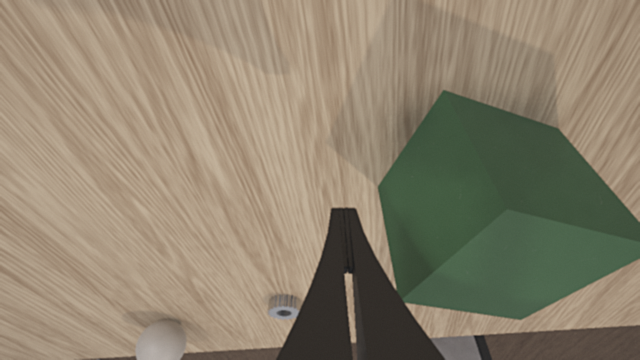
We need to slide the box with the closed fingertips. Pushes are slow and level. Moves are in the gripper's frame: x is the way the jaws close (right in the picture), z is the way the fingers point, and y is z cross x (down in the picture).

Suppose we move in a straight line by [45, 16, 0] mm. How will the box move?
It slides along with almost no turn.

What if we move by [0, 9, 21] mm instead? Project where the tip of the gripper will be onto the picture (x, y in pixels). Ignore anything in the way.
[338, 184]

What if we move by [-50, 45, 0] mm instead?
[229, 273]

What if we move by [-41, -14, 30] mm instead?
[239, 129]

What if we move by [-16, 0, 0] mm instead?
[299, 210]

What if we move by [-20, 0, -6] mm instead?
[287, 223]

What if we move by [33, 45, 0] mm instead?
[408, 271]

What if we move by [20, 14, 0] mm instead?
[392, 232]

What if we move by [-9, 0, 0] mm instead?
[318, 210]
